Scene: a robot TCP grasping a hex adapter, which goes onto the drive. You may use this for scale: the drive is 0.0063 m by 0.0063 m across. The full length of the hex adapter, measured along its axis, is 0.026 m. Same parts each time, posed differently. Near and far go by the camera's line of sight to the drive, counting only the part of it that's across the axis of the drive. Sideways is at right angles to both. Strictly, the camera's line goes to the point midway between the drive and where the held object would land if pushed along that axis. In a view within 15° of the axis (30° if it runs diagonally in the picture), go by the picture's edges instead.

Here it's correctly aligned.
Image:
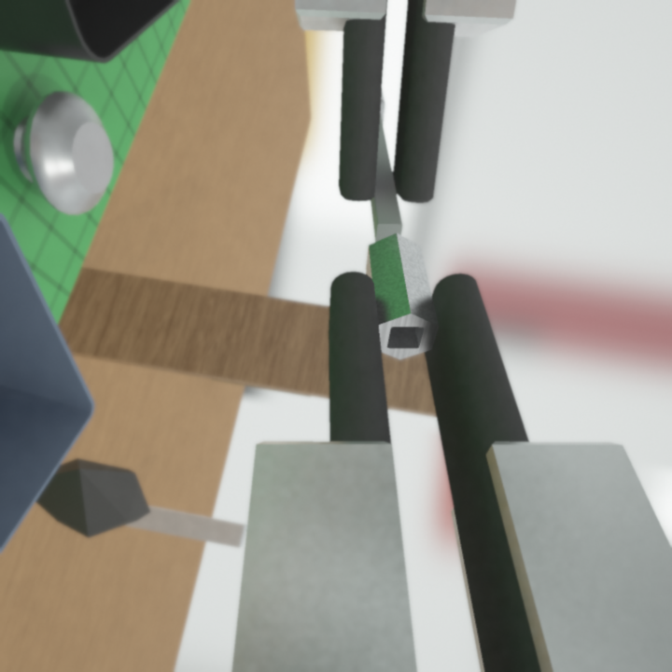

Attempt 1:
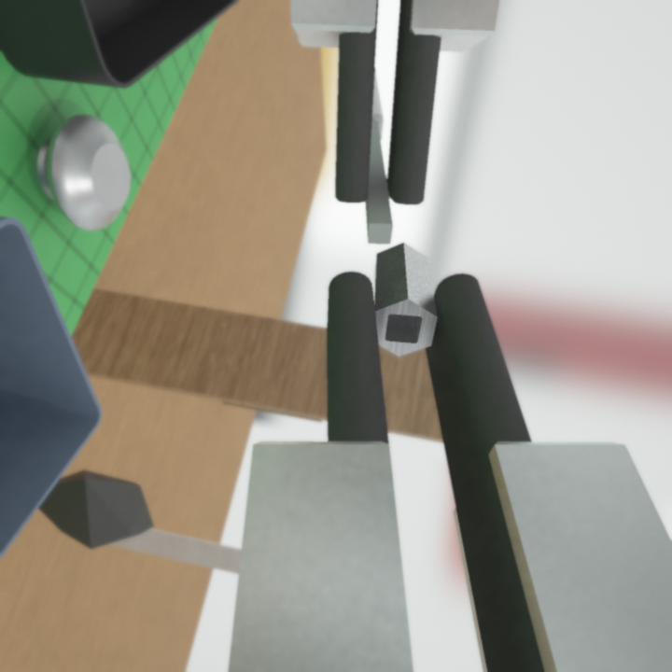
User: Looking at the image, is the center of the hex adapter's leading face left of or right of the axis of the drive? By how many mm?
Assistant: Right, 3.9 mm

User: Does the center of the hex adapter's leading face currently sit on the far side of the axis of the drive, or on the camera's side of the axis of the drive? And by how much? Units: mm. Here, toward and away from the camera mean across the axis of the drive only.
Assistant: Far side, 2.0 mm

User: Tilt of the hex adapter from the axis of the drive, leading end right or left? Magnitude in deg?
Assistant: Right, 3 degrees

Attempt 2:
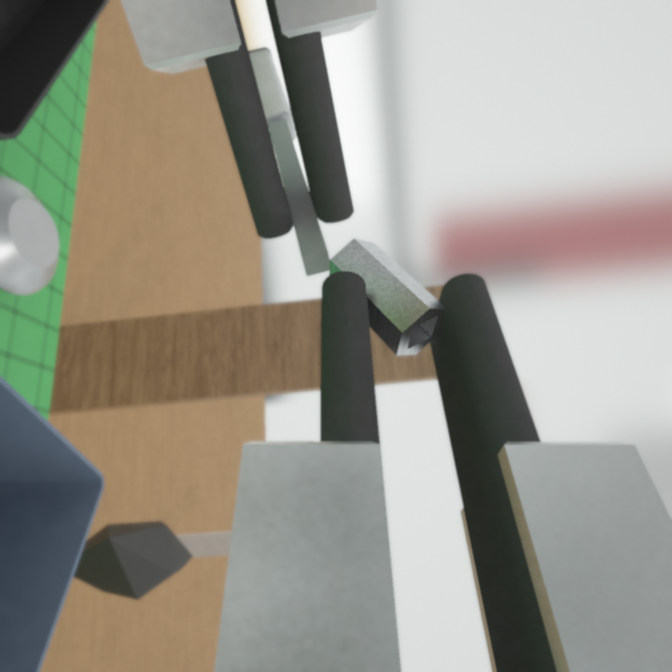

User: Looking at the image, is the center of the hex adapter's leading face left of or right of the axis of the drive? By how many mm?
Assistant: Right, 7.7 mm

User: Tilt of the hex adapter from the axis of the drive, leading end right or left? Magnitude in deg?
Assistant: Left, 21 degrees

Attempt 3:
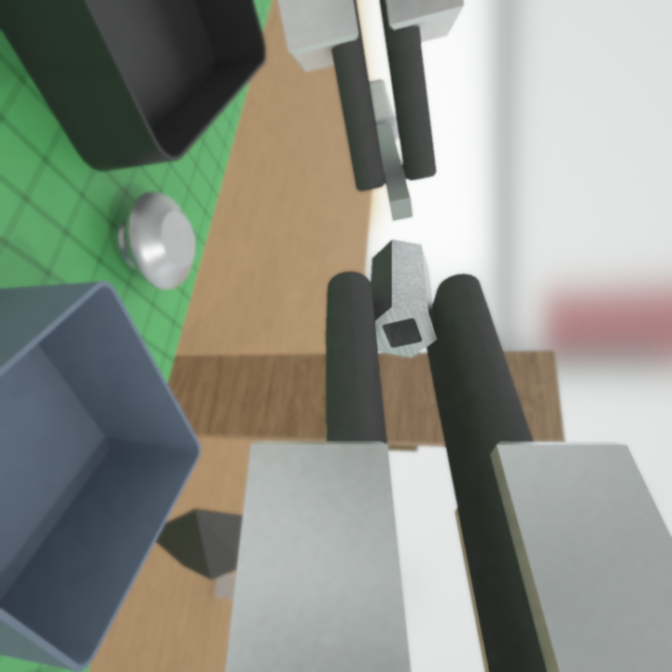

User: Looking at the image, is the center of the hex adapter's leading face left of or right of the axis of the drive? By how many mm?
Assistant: Left, 3.0 mm

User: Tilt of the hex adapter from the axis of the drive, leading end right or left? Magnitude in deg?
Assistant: Right, 5 degrees

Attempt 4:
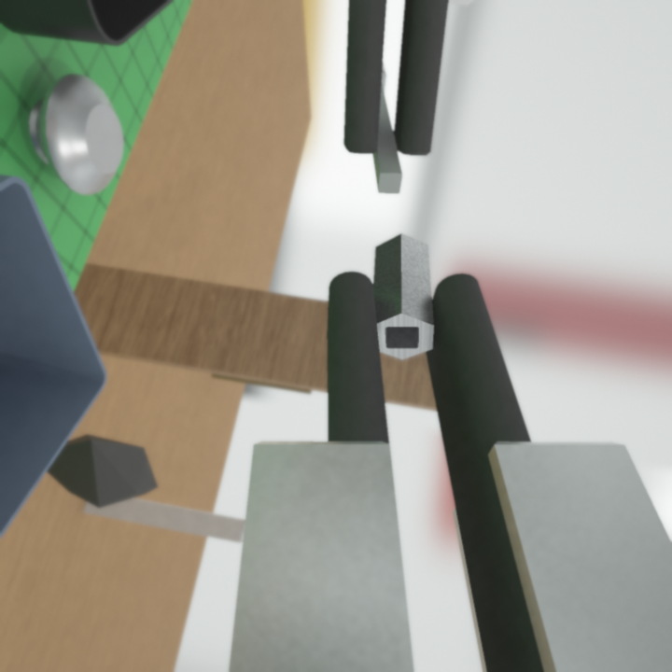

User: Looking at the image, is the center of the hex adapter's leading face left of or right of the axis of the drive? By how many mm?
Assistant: Left, 0.4 mm

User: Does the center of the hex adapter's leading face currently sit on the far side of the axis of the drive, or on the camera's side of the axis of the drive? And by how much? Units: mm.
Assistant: Far side, 2.5 mm

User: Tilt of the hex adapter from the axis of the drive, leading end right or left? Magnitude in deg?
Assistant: Right, 6 degrees

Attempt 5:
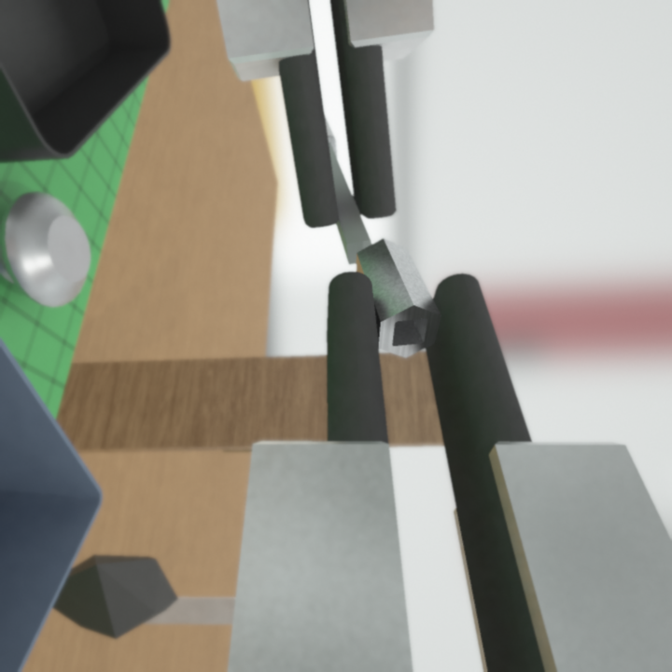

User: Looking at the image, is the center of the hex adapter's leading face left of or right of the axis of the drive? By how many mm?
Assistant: Right, 3.9 mm

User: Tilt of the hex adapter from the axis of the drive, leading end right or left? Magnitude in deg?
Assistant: 0 degrees

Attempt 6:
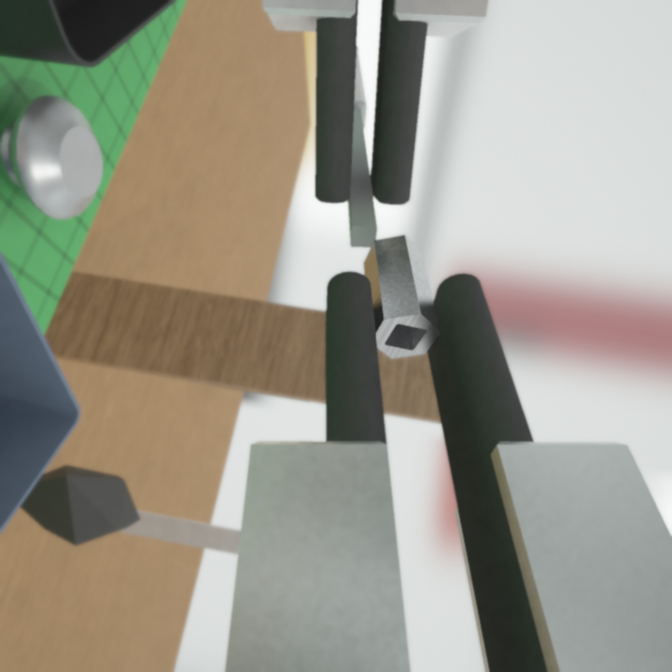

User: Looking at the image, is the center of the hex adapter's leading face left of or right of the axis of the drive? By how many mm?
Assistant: Right, 6.2 mm

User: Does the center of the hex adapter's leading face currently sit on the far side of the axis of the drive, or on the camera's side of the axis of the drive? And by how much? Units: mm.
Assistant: Far side, 2.4 mm

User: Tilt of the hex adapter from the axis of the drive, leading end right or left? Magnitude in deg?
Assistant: 0 degrees

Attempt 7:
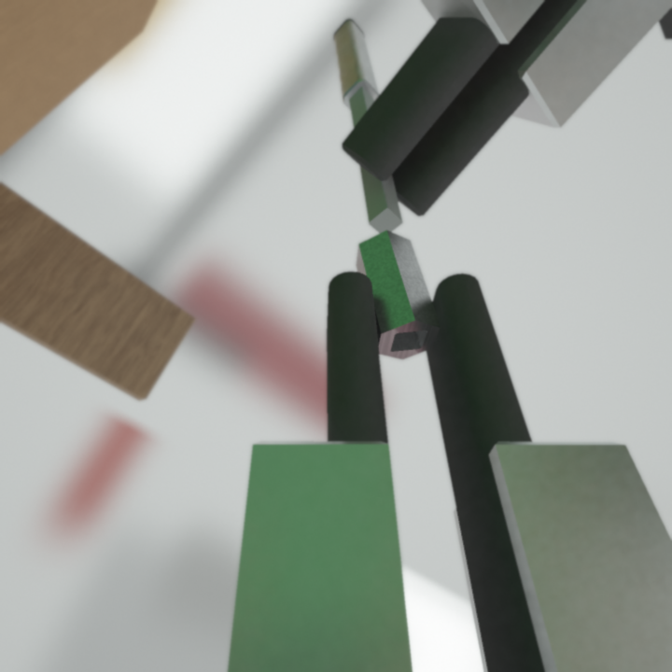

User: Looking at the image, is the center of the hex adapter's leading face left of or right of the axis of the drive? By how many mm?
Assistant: Left, 2.1 mm

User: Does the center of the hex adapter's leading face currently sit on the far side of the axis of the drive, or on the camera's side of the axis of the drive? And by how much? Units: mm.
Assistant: Far side, 0.8 mm

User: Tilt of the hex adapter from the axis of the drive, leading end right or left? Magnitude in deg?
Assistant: Left, 4 degrees
